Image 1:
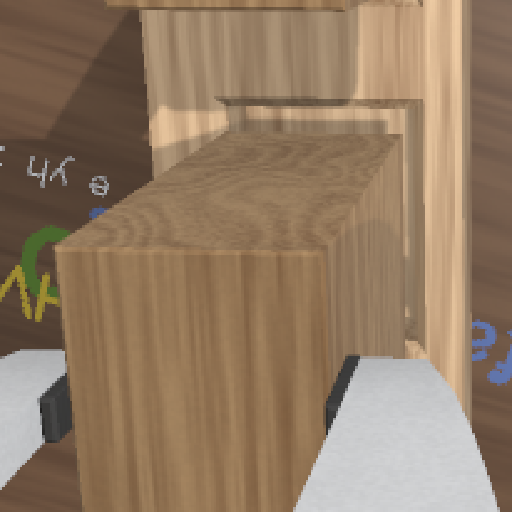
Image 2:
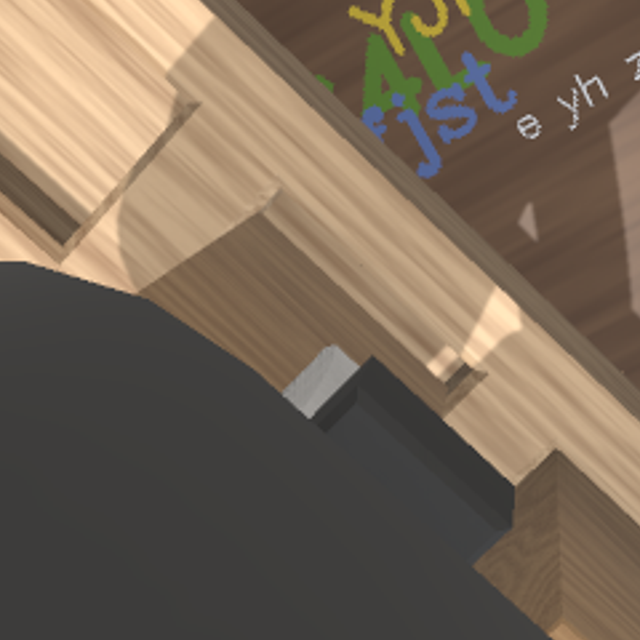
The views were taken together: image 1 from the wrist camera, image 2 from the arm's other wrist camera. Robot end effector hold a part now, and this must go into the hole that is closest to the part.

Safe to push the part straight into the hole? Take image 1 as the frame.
Yes. It's lined up and straight, so push it straight in.
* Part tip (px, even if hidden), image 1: (318,247)
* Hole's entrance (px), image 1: (322,229)
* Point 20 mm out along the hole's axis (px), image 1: (298,262)
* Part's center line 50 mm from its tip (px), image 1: (243,357)
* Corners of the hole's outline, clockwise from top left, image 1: (223,108), (411,110), (415,344), (238,341)
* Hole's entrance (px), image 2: (310,351)
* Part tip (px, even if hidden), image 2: (293,364)
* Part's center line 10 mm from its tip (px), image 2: (280,382)
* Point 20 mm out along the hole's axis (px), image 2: (285,386)
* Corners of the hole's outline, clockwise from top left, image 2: (277,189), (473,373), (341,502), (148,330)
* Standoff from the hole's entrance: 8 mm
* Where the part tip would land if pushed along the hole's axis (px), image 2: (302,351)
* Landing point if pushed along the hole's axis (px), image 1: (327,234)
